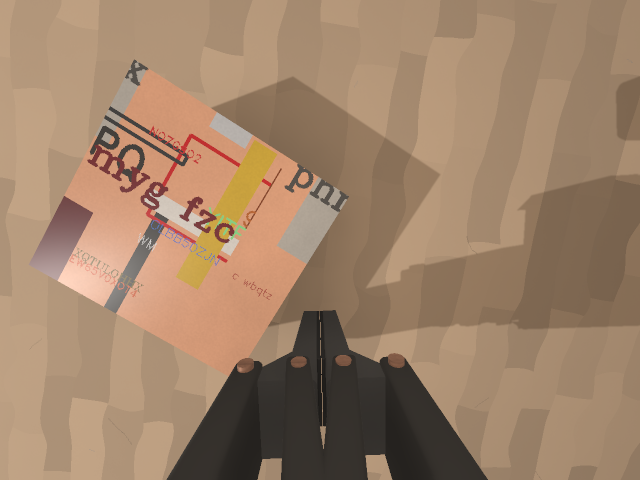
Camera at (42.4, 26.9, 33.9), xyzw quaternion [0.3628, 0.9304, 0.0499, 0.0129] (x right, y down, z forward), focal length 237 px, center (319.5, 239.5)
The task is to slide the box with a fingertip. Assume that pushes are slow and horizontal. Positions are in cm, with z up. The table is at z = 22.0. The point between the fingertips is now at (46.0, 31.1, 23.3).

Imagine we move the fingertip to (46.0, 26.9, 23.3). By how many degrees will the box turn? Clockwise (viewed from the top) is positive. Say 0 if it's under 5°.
0

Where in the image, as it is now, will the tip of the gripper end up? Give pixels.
(257, 270)
